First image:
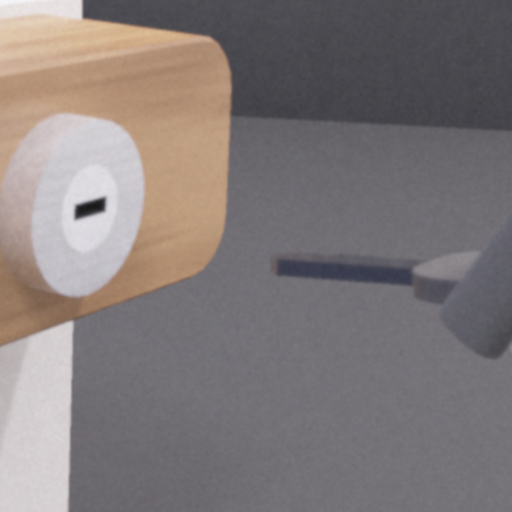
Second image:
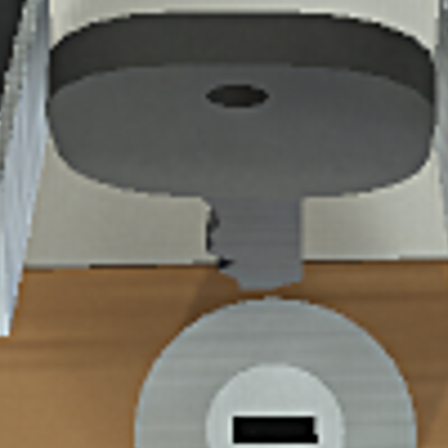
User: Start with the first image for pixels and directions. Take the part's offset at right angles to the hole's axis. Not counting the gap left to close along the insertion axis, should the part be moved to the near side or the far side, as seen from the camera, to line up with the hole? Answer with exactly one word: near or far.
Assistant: near
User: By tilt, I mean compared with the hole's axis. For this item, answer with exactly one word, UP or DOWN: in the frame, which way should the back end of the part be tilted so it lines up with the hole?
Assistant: DOWN
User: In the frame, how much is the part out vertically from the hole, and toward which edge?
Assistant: 2.4 mm, toward the bottom edge
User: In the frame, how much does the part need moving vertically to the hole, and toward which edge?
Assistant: 2.4 mm, toward the top edge
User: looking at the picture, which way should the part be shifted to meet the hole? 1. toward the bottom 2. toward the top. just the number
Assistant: 2
